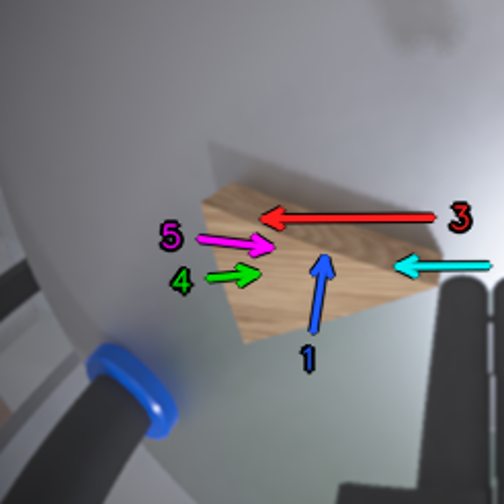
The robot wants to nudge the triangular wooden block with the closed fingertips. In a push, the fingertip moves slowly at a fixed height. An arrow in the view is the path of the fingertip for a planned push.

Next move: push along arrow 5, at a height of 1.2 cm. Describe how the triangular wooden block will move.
It slides, and turns clockwise by about 10° (seen from above).
